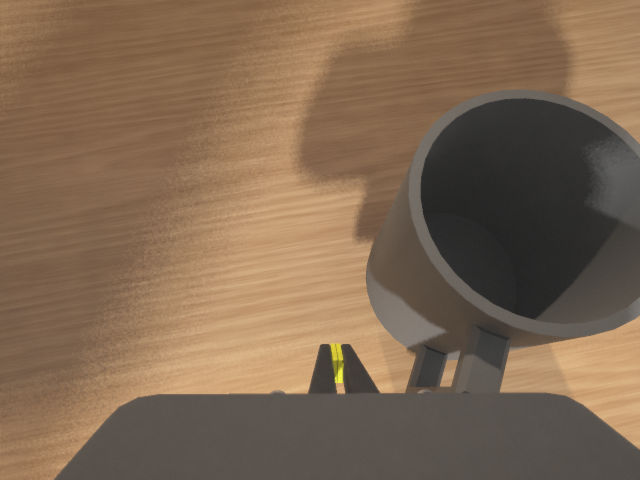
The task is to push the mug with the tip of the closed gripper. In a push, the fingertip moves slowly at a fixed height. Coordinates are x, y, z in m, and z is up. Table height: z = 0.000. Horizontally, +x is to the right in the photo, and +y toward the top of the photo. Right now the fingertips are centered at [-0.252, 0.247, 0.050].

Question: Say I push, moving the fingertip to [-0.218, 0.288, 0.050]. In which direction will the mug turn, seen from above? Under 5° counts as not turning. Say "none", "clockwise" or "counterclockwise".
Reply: clockwise

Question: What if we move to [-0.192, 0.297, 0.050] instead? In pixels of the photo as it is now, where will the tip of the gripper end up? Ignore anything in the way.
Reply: [477, 230]

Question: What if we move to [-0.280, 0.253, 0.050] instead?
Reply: [261, 338]

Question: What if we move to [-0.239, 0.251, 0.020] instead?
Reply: [361, 349]

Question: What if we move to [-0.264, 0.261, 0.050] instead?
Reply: [302, 315]

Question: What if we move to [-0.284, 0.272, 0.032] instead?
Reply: [258, 296]
